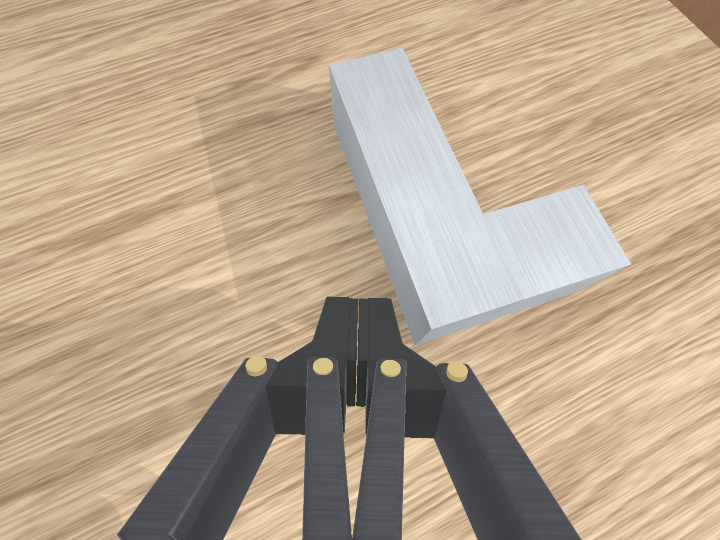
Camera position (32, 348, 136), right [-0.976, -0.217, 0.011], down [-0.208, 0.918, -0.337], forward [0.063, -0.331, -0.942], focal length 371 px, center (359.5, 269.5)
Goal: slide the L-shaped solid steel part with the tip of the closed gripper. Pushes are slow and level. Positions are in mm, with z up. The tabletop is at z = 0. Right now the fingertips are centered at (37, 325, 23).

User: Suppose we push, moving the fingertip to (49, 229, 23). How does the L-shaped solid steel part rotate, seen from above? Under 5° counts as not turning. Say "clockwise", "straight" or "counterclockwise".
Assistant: clockwise
